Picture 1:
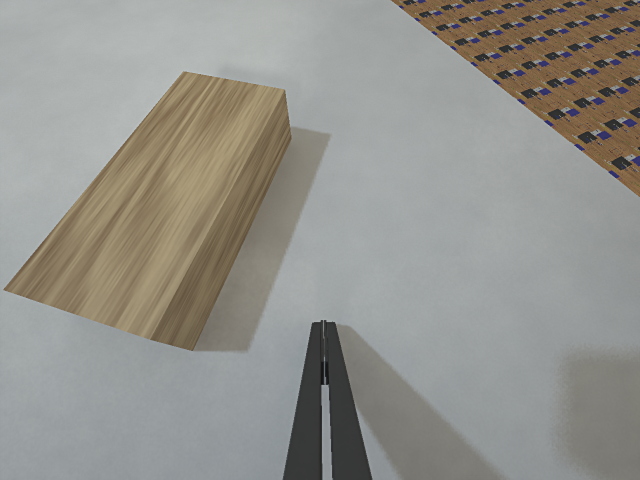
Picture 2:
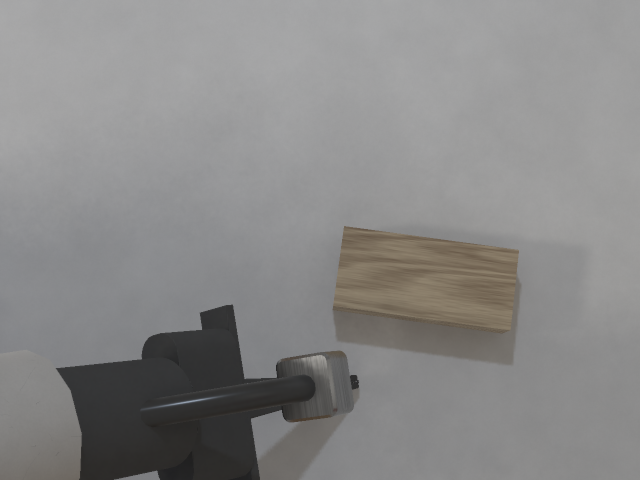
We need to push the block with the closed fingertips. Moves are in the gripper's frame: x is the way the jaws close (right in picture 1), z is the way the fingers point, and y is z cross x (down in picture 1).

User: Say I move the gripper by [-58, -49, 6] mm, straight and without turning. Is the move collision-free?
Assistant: No.

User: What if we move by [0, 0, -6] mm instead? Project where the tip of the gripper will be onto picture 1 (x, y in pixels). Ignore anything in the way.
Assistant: [324, 341]
